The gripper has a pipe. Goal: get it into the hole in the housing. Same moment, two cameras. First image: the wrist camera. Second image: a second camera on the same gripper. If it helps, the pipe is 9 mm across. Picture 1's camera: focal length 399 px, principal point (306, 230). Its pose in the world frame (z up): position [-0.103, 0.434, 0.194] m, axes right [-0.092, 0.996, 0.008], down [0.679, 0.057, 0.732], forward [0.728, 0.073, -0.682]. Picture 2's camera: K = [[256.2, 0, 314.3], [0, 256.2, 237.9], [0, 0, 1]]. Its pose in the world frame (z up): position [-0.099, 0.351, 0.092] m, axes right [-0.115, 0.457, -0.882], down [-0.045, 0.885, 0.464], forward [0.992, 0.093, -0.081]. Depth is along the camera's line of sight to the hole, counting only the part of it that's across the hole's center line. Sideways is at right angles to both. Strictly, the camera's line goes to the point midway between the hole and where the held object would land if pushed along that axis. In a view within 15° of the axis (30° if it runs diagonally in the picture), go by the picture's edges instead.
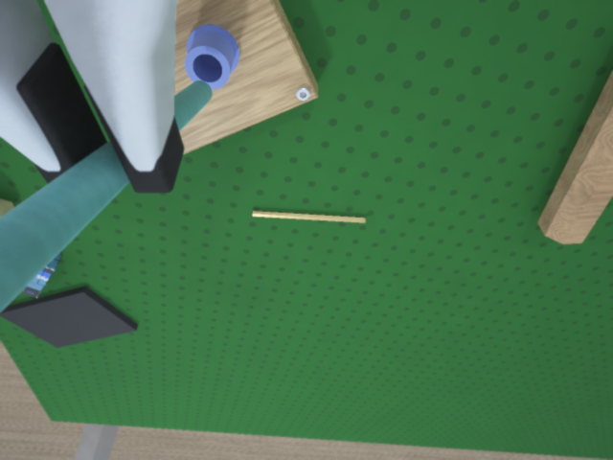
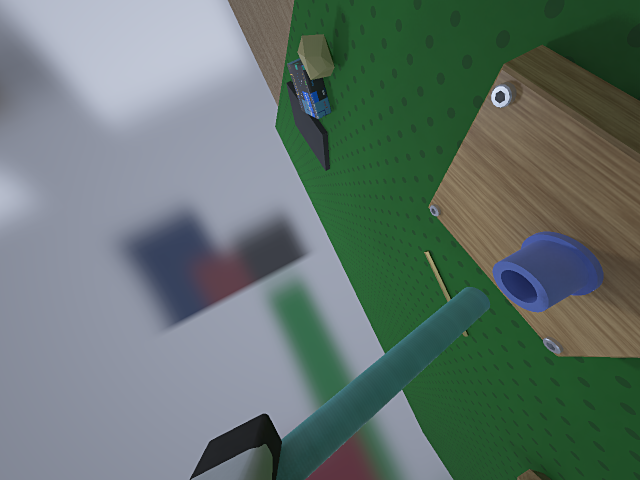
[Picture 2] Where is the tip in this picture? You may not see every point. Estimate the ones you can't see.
(475, 298)

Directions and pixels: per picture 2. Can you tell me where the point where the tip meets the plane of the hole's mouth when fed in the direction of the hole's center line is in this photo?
(506, 281)

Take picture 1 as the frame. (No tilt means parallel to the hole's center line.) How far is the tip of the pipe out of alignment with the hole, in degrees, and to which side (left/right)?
8 degrees, right

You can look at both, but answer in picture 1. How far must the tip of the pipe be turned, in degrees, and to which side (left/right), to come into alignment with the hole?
8 degrees, left

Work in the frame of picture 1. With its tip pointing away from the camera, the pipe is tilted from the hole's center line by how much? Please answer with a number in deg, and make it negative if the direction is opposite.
+15

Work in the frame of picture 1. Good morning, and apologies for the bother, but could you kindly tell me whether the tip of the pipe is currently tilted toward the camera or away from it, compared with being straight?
Away

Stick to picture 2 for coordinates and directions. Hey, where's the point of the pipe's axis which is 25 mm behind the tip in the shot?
(425, 342)

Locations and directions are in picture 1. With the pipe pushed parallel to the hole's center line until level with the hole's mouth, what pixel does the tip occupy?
(206, 77)

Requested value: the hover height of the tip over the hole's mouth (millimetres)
12

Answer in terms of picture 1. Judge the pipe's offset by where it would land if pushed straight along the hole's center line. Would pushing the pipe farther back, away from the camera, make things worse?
Yes

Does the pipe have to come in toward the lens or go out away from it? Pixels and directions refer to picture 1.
in

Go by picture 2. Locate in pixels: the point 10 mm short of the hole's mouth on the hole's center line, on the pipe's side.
(492, 301)

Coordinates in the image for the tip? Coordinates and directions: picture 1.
(200, 92)

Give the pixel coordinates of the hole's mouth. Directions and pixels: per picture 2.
(517, 286)

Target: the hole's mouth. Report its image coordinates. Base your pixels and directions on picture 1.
(207, 68)

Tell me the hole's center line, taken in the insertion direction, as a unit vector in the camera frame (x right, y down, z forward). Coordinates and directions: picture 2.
[0.88, -0.46, 0.08]

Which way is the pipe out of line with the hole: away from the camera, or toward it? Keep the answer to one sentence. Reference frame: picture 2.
It is out of line away from the camera.

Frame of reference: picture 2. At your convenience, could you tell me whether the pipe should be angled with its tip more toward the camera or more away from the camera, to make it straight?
Toward
